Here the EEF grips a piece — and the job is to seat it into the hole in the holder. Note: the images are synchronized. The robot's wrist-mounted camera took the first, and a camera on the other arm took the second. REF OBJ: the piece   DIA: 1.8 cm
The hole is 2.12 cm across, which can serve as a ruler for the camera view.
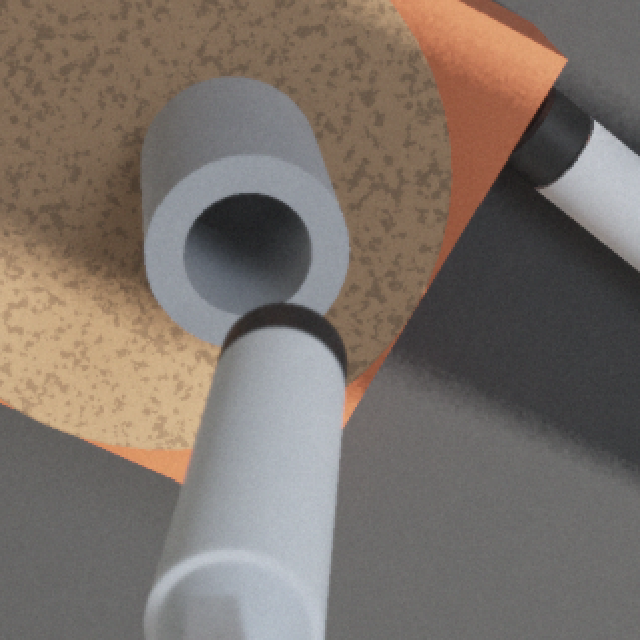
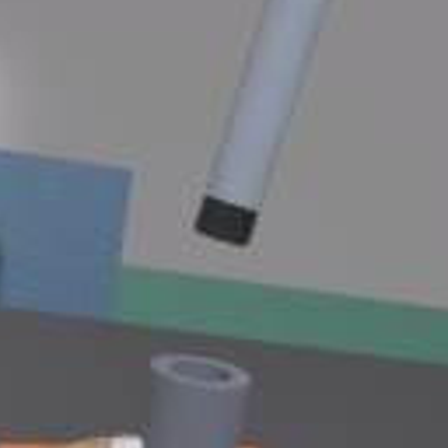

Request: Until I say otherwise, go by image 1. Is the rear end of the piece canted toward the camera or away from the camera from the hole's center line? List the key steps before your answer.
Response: If it were straight, the piece would be seen about 24° from end-on
It's seen about 20° from end-on
Its rear end leans 24 - 20 = 4° toward the camera, so its leading end points away from the camera
Answer: Toward

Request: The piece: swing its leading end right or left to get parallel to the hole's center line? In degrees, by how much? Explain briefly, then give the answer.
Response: Leading end at (283, 361)
50 mm back along its center line: (255, 511)
If it were straight, that would be at (321, 533)
The difference has a component of 59.4 px left
At about 8.72 px/mm, that's 59.4 / 8.72 = 6.8 mm
Its rear end leans asin(6.8 / 50) = 8° that way, so its leading end points right
Answer: 8° left

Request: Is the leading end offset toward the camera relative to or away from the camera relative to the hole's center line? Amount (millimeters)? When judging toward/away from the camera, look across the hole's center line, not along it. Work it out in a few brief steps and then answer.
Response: Image 1: leading end at (283, 361), hole at (247, 254)
Image 2: leading end at (220, 239), hole at (200, 370)
Let g be the gap along the axis, d the offset away from image 1's camera, and s the offset to the right in image 1
s ≈ 2.0 mm
In image 1 it looks 15.6 mm out along the axis: 0.35 g + 0.94 d - 0.01 s = 15.6
In image 2 it looks 41.6 mm out along the axis: 0.96 g + 0.12 d - 0.25 s = 41.6
Solving: g = 43.8 mm, d = 0.3 mm
Answer: 0.3 mm away

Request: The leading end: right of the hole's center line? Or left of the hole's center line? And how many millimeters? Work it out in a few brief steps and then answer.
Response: Leading end at (283, 361), hole at (247, 254)
Gap along the axis ≈ 43.8 mm
Pushed straight in, it lands at (260, 254)
Its miss has a component of 12.6 px right
Scale that way ≈ 6.14 px/mm
Offset = 12.6 / 6.14 = 2.1 mm
Answer: 2.1 mm right
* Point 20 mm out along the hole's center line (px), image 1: (256, 299)
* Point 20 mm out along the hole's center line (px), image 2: (211, 312)
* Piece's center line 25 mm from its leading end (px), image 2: (245, 160)
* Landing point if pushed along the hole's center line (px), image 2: (196, 371)

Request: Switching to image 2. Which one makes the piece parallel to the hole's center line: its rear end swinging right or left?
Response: Left

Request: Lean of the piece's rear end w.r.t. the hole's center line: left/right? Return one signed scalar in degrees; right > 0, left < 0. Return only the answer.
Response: 8

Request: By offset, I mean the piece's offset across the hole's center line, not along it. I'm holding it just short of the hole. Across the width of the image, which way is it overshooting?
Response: To the left.

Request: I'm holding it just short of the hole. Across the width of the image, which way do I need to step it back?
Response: To the right.

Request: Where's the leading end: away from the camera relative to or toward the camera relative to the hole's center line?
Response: Toward

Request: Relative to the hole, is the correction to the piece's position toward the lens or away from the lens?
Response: Away from the lens
